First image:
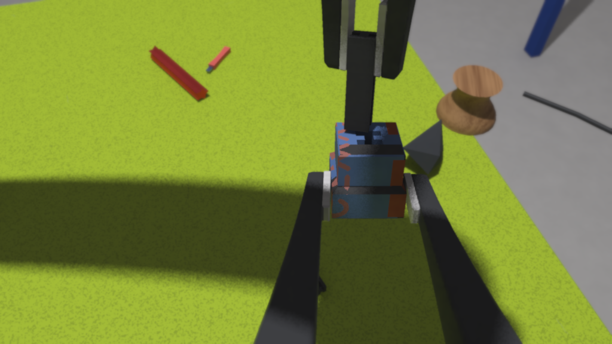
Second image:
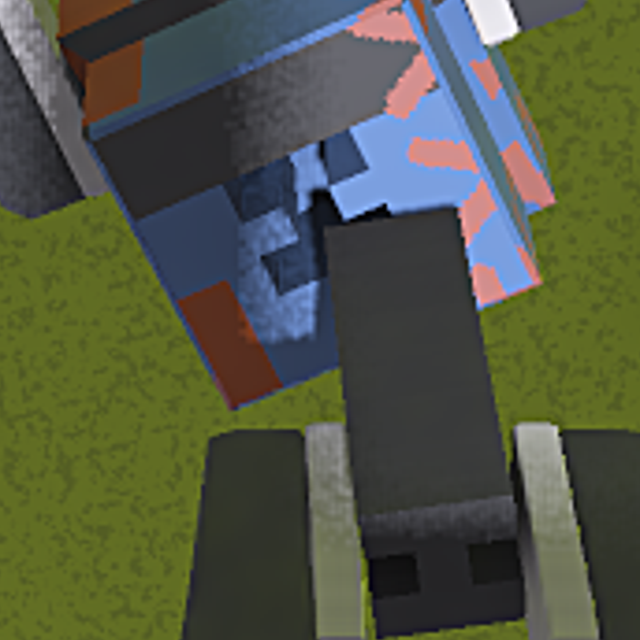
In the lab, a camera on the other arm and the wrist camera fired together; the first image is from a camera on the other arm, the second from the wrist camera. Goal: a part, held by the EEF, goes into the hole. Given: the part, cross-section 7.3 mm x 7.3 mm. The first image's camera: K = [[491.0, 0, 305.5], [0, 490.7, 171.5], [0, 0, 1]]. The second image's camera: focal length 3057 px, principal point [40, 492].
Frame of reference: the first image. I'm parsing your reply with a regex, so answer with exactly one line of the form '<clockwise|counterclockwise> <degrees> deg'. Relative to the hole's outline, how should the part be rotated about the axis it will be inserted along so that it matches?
counterclockwise 16.1 deg
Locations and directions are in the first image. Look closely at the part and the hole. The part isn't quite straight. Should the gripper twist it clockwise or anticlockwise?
anticlockwise
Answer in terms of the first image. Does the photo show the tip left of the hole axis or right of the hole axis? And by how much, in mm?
left, 3.5 mm
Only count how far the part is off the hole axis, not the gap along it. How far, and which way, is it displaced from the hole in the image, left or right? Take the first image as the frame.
3.5 mm left
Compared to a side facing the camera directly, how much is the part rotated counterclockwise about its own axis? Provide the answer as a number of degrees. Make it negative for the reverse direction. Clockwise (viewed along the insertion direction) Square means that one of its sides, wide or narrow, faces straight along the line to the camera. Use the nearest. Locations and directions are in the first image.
-9.3
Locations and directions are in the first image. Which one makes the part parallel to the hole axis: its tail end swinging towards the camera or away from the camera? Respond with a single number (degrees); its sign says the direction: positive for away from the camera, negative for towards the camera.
-4.5
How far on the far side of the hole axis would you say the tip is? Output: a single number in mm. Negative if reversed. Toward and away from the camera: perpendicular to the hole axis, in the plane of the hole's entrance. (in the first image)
+4.5
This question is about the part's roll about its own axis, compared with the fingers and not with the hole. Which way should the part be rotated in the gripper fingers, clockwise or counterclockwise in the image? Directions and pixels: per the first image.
Clockwise
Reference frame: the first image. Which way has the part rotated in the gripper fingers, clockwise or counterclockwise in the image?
Counterclockwise
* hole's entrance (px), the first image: [369, 137]
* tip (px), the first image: [358, 125]
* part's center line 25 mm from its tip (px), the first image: [363, 44]
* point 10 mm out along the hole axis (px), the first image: [371, 107]
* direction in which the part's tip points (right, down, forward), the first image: [0.00, 0.85, 0.52]
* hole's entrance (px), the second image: [313, 213]
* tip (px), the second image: [399, 275]
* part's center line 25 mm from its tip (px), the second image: [439, 536]
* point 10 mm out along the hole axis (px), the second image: [319, 294]
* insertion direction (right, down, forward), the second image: [0.05, -0.50, 0.87]
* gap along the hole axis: 1.2 mm
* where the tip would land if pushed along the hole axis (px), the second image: [398, 265]
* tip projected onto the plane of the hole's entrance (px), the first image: [357, 129]
